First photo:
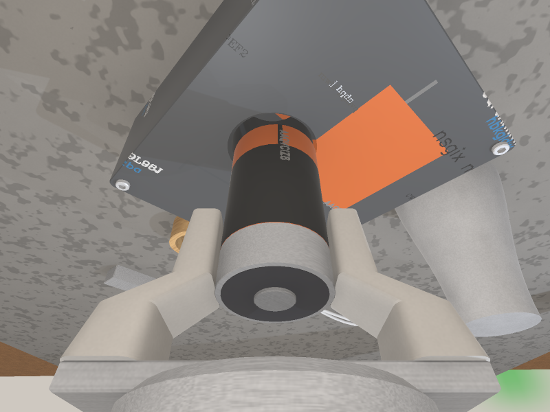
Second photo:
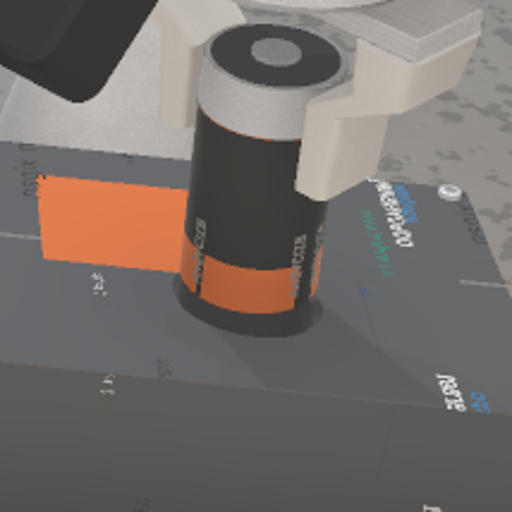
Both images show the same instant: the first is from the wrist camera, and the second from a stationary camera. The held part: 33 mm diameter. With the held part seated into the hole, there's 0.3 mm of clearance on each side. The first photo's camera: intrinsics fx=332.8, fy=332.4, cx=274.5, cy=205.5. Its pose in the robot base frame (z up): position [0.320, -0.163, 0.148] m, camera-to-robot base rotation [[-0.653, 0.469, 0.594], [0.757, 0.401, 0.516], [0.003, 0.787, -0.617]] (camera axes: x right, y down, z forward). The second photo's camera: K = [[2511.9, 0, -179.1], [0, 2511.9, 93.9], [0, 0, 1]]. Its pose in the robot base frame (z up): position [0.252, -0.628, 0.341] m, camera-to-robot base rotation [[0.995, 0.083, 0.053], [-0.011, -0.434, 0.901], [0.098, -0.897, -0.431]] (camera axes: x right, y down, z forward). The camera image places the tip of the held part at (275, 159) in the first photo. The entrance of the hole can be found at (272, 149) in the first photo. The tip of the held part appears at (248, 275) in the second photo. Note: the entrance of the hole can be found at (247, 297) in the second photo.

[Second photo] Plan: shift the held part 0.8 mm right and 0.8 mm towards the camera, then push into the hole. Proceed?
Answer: No. Tilt the held part's rear end 3.3 degrees right and 5.2 degrees away from the camera, pivoting on its tip. Then make that move, and push it straight in.
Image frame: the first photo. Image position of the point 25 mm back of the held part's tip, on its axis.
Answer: (275, 203)
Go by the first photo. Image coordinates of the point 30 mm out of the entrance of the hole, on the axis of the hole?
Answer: (272, 207)
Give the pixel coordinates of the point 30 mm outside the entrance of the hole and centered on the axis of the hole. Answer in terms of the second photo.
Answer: (268, 188)
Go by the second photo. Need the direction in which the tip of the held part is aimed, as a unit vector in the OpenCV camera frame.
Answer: [-0.02, 0.87, 0.50]
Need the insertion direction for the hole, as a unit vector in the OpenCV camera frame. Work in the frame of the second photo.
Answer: [-0.10, 0.90, 0.43]
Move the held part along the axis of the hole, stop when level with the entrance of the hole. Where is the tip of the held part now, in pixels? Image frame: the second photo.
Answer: (244, 295)
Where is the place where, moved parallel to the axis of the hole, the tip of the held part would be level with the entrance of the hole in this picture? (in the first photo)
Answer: (274, 150)
